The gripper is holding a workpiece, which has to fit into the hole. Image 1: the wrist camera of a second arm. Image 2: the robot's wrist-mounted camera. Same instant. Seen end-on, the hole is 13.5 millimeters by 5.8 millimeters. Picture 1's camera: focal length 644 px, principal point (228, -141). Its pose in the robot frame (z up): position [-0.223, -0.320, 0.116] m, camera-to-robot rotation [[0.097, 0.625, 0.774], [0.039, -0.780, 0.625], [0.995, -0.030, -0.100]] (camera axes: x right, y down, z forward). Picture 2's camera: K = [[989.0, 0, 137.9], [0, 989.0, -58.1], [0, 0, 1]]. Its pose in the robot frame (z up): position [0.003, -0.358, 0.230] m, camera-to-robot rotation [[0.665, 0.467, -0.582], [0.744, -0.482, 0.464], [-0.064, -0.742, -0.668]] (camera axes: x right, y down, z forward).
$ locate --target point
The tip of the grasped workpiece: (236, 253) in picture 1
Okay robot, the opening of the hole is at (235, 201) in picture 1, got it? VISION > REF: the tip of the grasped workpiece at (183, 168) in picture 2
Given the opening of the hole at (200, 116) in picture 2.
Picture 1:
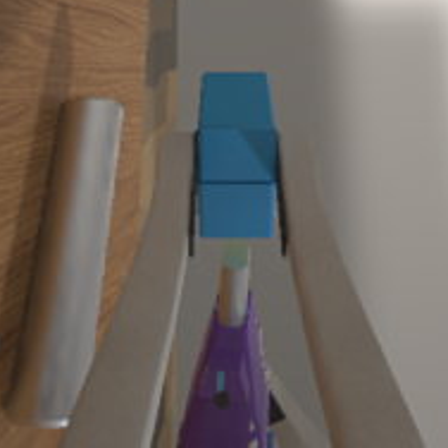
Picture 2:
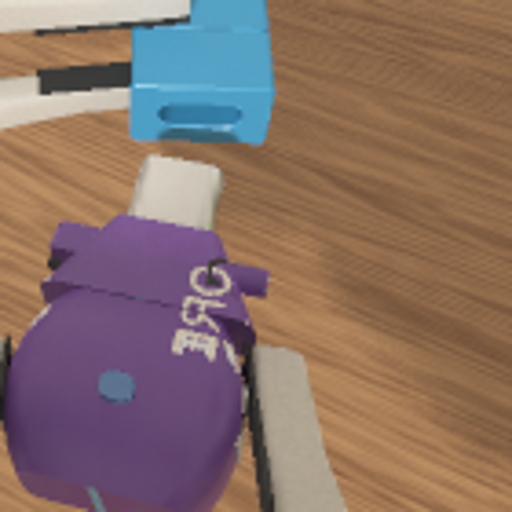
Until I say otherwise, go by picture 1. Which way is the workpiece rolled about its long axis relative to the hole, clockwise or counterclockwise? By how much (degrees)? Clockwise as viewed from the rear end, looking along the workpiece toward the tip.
6 degrees counterclockwise
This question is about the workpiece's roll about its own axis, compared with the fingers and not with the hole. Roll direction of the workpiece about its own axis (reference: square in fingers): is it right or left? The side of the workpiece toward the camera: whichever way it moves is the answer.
left
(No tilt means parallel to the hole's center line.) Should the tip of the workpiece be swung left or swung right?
It should be swung left.
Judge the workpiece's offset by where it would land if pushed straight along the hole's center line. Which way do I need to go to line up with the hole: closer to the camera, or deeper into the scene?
Deeper into the scene.
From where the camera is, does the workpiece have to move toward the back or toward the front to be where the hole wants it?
back
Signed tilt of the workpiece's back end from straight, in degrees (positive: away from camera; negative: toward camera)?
-13°
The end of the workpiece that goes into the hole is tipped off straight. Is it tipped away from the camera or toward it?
away
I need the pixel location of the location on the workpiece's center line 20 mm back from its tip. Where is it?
(229, 353)
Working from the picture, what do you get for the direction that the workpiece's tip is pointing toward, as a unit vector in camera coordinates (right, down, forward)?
[0.07, -0.99, 0.08]
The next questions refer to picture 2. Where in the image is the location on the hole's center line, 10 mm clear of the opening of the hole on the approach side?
(202, 170)
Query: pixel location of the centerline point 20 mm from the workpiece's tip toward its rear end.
(153, 292)
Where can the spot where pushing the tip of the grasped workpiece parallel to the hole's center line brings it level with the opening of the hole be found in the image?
(182, 116)
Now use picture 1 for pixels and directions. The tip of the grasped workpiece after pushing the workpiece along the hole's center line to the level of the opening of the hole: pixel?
(236, 210)
